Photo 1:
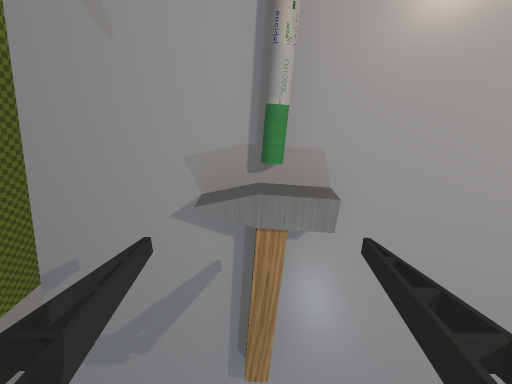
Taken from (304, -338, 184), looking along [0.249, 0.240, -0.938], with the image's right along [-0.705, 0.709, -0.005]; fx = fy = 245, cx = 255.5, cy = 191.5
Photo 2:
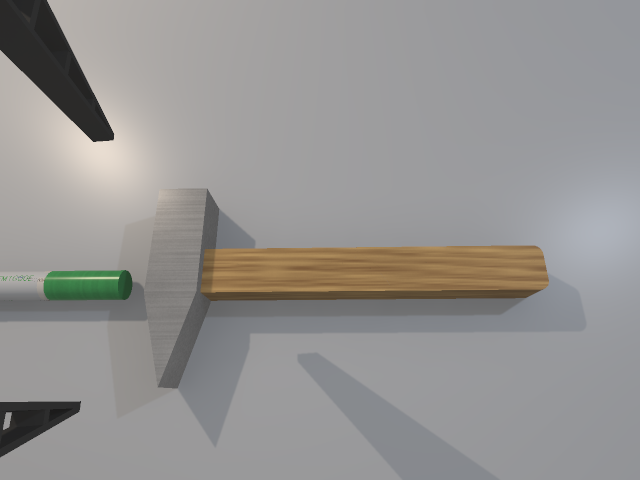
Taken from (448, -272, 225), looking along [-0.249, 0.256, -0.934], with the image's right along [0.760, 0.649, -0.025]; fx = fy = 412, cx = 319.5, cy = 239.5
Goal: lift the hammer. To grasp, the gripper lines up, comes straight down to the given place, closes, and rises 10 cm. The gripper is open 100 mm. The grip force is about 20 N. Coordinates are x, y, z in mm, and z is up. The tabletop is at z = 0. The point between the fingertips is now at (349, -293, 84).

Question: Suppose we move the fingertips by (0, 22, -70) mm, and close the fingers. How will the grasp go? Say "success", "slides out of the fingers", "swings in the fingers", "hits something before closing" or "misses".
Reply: success

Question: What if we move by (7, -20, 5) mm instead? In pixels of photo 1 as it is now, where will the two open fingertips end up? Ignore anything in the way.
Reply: (100, 233) and (326, 234)

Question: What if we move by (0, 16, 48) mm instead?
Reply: (131, 362) and (457, 364)

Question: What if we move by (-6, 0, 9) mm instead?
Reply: (151, 248) and (381, 249)
